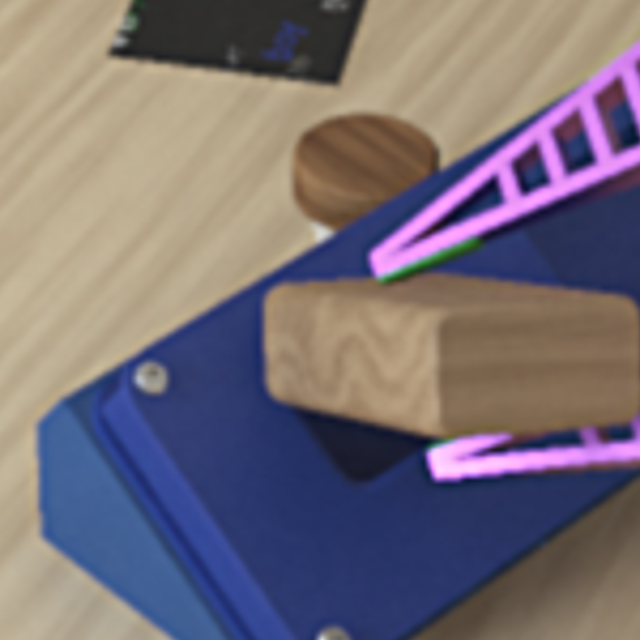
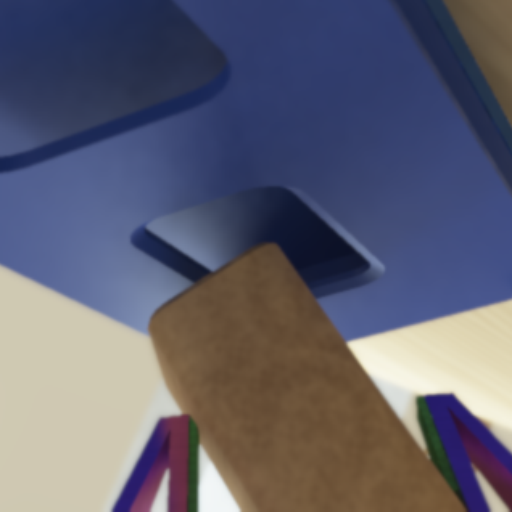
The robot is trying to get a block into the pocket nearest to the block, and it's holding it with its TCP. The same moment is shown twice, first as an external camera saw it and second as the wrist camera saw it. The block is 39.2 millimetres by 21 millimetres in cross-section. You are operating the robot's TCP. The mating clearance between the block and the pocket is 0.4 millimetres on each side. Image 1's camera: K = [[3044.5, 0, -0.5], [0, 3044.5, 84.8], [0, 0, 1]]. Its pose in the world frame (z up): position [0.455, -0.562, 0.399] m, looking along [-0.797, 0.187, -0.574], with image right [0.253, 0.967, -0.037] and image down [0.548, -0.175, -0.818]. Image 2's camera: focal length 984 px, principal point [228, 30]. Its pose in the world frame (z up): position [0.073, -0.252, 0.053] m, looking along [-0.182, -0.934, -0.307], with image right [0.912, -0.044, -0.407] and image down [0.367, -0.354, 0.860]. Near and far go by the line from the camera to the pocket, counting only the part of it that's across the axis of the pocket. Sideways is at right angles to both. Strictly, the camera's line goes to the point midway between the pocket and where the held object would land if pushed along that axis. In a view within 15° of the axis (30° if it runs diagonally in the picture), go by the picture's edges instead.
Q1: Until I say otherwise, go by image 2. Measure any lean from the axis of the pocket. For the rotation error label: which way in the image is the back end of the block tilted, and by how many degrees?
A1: Right, 26°
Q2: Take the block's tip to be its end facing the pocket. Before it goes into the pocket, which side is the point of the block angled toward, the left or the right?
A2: It's angled toward the left.
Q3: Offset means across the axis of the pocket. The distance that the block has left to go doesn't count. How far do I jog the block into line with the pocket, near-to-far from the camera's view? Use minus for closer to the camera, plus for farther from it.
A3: -7.9 mm
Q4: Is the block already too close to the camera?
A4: No
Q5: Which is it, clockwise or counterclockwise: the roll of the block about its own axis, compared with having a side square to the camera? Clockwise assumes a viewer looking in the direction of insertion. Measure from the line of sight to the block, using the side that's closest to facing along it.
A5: Clockwise
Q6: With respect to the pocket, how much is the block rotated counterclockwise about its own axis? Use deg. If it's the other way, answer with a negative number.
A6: -24
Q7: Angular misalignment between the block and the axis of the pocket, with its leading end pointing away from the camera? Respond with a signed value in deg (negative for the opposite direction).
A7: -3
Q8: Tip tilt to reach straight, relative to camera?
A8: 3° away from the camera.
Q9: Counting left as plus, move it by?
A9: -8.8 mm
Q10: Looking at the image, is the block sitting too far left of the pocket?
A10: Yes
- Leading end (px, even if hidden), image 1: [361, 336]
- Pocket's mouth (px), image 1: [400, 388]
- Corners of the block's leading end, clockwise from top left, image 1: [265, 290], [451, 276], [455, 382], [269, 398]
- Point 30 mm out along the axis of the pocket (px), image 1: [477, 325]
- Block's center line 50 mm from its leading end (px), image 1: [503, 361]
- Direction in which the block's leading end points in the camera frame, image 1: [-0.35, 0.00, 0.94]
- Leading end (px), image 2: [214, 315]
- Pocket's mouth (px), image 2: [266, 256]
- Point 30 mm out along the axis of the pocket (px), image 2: [298, 475]
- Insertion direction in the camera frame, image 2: [-0.11, -0.81, 0.58]
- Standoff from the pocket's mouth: 5.0 mm
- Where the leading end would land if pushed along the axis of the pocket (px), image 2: [210, 284]
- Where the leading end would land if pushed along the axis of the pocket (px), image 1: [349, 347]
